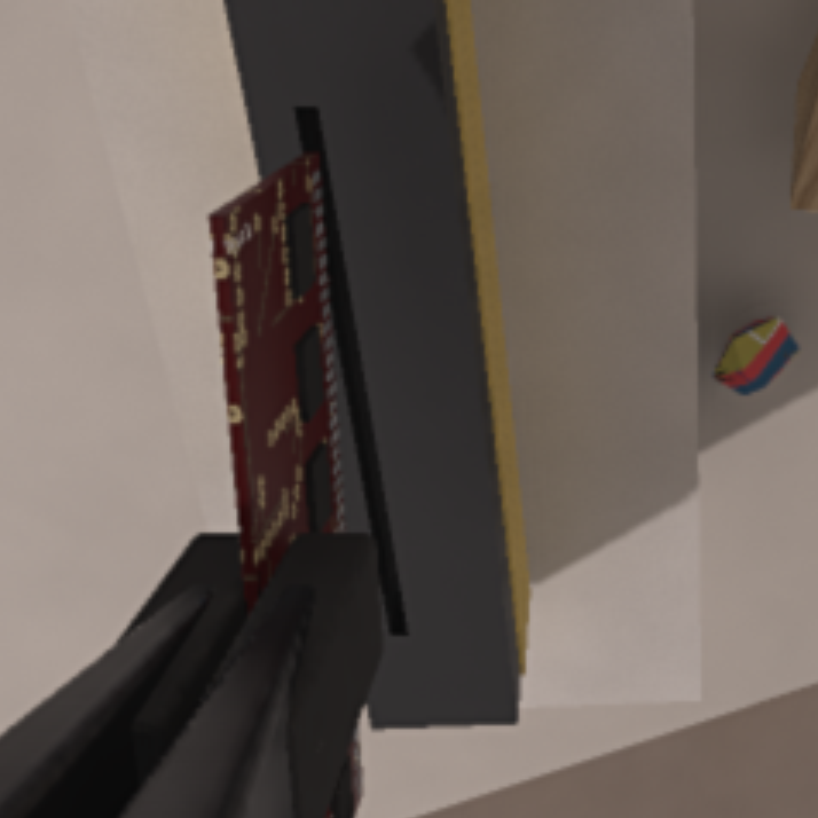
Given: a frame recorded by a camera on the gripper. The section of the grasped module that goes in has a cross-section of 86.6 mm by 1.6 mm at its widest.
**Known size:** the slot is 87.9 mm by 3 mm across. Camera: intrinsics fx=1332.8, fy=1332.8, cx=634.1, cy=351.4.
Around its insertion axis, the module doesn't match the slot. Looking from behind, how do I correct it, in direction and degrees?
Counter-clockwise by 2.1°
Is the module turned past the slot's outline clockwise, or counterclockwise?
clockwise
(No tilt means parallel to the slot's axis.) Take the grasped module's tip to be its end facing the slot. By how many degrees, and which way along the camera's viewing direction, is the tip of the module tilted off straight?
14.0° away from the camera
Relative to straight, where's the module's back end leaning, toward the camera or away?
It's leaning toward the camera.
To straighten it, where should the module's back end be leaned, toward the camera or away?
It should be leaned away from the camera.
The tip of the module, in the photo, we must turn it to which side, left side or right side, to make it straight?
left
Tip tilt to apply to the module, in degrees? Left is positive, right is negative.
+5.8°
